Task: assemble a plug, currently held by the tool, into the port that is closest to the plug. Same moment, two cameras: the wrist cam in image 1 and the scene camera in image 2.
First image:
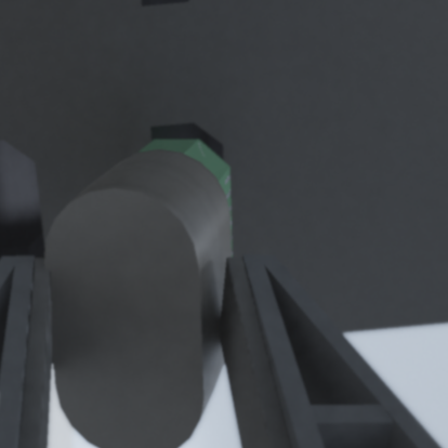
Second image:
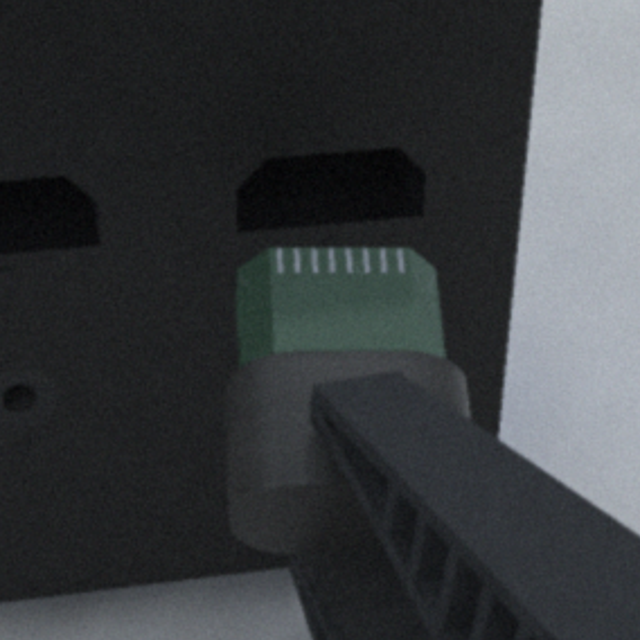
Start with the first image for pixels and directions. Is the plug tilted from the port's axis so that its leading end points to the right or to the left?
right
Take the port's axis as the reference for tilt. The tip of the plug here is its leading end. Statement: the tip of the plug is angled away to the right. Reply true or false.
true
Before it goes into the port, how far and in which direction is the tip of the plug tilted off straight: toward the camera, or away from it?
12° away from the camera
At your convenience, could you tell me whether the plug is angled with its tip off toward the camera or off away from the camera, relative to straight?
Away
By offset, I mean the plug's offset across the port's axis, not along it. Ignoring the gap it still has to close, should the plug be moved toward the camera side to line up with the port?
No
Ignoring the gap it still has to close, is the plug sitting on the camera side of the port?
Yes
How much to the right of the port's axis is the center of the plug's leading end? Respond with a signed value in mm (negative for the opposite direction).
-0.6
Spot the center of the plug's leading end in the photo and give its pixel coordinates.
[195, 227]
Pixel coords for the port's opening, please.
[190, 201]
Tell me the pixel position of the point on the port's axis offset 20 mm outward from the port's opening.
[210, 257]
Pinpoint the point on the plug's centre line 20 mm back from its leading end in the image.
[158, 279]
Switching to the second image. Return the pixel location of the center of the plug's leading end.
[336, 271]
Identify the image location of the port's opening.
[332, 189]
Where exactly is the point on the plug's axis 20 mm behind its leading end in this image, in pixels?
[346, 412]
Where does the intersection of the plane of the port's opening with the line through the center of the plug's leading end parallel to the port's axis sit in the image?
[310, 200]
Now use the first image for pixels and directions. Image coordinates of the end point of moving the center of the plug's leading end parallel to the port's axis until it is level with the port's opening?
[180, 184]
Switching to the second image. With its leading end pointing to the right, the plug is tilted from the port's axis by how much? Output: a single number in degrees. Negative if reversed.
13
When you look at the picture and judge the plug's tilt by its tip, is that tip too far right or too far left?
The tip is too far right.
